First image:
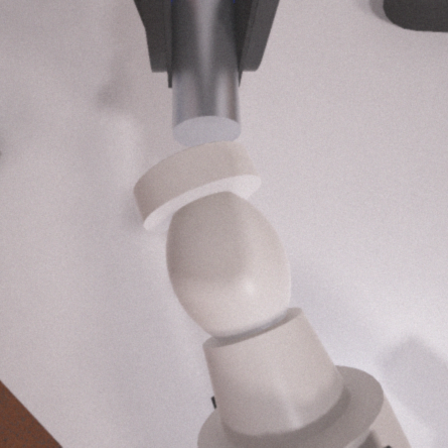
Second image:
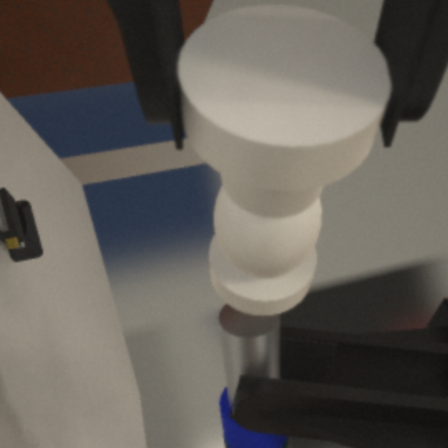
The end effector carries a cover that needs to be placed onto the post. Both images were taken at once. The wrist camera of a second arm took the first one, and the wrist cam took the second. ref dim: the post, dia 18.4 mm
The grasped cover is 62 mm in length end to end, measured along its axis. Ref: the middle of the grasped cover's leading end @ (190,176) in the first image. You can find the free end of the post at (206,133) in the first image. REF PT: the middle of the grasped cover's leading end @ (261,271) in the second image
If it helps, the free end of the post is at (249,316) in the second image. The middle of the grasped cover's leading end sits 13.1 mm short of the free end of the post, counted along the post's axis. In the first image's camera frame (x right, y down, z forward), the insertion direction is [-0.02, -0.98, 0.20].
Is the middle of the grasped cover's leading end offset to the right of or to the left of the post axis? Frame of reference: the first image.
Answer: left
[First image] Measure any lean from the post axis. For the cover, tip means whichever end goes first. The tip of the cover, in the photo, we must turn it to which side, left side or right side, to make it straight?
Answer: right
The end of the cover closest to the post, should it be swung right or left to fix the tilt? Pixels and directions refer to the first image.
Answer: It should be swung right.
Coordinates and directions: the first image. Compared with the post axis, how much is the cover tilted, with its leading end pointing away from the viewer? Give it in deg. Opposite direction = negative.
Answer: 4
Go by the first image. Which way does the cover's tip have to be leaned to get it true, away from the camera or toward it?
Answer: Toward
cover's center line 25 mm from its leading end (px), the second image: (268,213)
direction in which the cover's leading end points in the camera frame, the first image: [-0.35, -0.90, 0.27]
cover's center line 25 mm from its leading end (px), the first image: (230,274)
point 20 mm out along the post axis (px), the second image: (245,261)
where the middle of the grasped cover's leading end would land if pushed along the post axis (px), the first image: (189,126)
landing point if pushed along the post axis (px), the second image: (262,305)
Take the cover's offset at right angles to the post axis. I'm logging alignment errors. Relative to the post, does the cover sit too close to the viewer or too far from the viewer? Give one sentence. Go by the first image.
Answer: It sits too close to the viewer.
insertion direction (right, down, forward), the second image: [0.03, 0.70, 0.71]
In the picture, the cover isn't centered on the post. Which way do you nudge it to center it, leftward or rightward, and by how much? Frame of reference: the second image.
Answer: Leftward, 4.2 mm
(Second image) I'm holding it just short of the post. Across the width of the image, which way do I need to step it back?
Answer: To the left.
